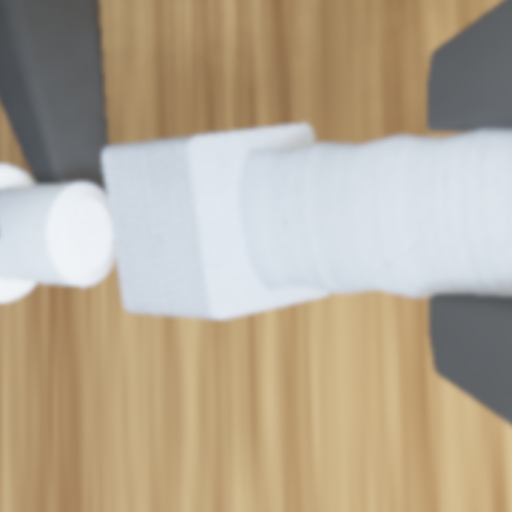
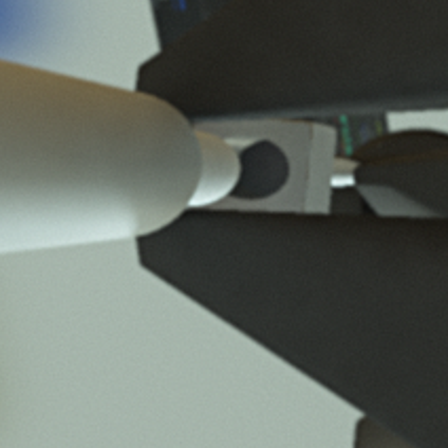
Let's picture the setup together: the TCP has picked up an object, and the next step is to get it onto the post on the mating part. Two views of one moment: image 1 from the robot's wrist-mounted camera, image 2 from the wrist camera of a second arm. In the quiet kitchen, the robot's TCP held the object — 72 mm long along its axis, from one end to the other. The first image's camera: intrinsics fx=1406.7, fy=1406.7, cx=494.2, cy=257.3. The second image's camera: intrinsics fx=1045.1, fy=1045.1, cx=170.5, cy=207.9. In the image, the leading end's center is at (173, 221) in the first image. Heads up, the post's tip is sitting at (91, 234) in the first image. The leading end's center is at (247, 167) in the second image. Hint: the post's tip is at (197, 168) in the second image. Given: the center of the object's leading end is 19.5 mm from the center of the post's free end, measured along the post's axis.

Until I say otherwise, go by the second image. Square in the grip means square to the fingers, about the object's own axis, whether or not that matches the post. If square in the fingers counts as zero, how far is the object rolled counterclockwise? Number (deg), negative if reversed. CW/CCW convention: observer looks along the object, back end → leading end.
8
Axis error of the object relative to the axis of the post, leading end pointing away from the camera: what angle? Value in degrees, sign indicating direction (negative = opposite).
0
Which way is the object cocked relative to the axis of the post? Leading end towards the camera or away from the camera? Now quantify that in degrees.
0 deg
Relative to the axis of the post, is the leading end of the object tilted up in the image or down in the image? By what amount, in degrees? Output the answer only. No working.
0 deg
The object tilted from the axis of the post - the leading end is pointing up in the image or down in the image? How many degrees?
0 deg
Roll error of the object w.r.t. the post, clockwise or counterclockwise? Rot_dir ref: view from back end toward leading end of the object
counterclockwise
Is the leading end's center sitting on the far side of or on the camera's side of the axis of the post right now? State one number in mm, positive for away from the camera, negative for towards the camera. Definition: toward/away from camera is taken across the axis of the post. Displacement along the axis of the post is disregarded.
-2
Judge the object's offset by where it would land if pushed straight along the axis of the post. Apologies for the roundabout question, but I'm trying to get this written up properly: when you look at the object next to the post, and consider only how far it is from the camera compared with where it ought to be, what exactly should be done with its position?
Move it farther from the camera
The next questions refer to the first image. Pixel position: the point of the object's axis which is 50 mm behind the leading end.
(465, 215)
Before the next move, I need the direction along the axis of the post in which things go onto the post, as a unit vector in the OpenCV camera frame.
[-0.67, -0.02, 0.74]
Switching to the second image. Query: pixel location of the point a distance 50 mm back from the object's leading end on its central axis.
(316, 170)
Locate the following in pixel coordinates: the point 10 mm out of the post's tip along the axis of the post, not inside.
(219, 169)
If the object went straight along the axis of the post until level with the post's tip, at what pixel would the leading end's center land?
(209, 165)
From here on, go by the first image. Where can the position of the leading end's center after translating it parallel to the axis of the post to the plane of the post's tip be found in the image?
(94, 221)
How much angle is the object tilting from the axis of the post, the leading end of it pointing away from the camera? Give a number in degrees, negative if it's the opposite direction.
0
